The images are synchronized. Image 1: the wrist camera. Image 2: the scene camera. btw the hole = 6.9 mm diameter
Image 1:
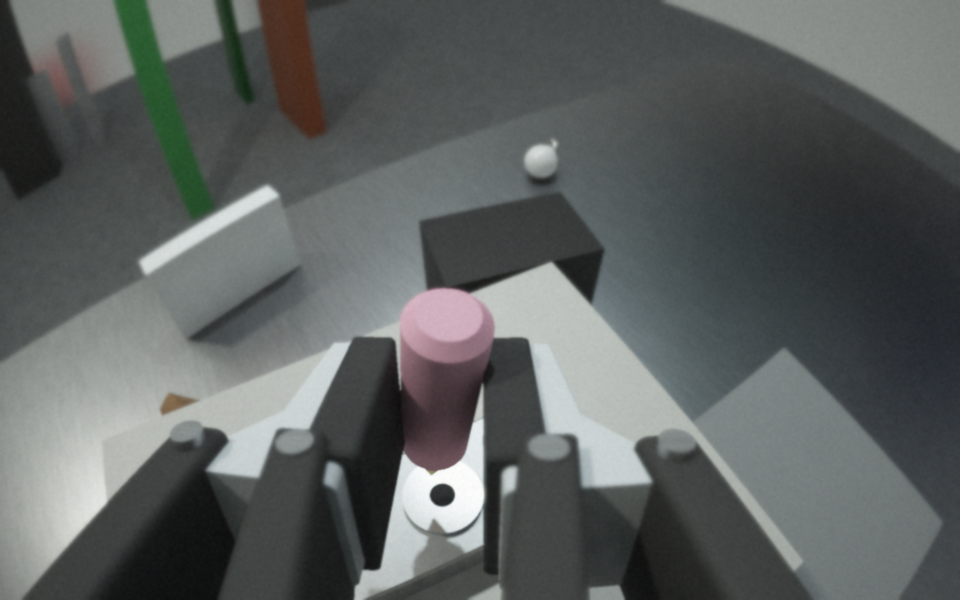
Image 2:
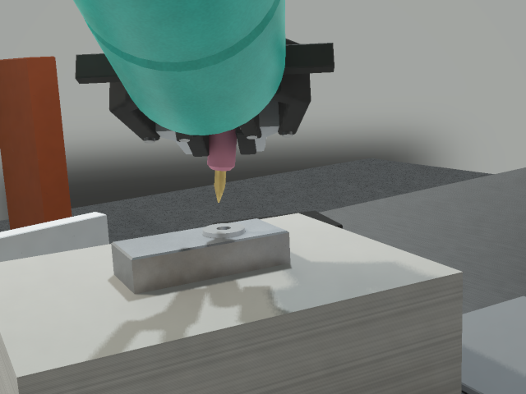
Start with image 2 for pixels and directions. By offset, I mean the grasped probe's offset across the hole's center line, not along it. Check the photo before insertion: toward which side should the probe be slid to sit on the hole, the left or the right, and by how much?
The right, 1.7 mm
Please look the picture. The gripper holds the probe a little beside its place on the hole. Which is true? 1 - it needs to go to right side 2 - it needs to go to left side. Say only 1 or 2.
1
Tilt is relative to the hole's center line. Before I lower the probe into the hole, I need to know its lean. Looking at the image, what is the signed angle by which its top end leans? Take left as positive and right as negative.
-7°
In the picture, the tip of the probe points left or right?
left
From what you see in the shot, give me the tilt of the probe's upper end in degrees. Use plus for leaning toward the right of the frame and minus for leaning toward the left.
7°
